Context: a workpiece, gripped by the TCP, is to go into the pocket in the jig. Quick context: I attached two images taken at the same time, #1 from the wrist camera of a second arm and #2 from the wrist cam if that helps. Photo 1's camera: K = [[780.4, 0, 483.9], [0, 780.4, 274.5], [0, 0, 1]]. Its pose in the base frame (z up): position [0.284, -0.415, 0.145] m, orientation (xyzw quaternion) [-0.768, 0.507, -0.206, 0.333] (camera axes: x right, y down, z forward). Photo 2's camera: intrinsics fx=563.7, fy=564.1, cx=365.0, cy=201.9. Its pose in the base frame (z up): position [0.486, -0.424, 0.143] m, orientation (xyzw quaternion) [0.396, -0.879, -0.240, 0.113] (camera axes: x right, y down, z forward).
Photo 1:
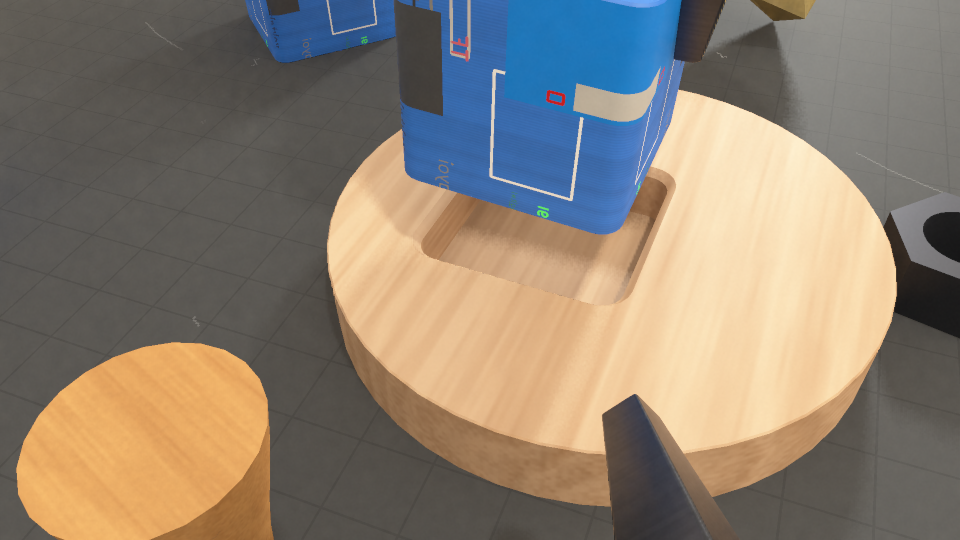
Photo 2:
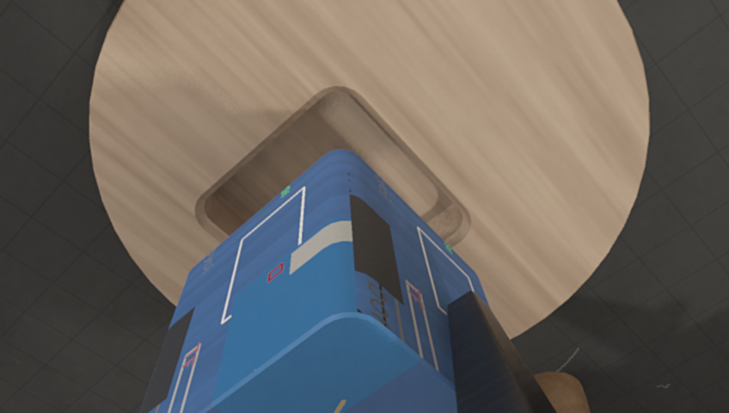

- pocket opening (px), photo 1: (548, 209)
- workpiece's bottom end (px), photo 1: (543, 142)
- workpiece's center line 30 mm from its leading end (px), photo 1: (554, 23)
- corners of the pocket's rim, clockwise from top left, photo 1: (495, 135), (673, 176), (617, 305), (412, 246)
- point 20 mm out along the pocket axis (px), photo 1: (551, 143)
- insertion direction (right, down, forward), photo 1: [0.02, 0.72, 0.69]
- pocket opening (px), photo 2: (334, 219)
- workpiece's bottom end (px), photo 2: (336, 281)
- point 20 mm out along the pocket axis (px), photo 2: (330, 266)
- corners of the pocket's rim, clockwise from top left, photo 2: (193, 212), (339, 84), (472, 225), (330, 323)
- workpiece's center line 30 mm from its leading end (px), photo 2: (338, 381)
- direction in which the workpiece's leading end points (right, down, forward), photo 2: [-0.06, -0.49, 0.87]
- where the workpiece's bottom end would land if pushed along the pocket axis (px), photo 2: (339, 228)
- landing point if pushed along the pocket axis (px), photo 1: (540, 215)

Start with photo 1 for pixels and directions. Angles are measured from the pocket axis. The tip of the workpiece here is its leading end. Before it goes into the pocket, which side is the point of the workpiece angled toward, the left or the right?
It's angled toward the left.

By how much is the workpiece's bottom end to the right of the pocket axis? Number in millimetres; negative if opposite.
-1.9

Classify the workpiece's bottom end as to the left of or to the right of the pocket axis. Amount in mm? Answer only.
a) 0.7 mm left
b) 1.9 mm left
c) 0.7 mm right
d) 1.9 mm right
b

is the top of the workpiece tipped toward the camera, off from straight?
yes

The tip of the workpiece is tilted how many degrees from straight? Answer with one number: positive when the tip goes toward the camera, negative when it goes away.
-2°

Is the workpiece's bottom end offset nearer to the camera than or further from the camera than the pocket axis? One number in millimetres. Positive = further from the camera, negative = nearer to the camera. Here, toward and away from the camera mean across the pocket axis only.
-2.5

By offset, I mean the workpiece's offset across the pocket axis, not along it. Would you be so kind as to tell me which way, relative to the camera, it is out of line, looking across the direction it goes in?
Toward the camera

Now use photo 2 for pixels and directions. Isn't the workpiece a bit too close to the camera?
No

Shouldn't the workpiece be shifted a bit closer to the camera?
Yes

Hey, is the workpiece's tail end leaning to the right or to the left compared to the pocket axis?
right

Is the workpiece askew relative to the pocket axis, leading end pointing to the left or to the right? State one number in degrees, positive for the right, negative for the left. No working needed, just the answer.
-3
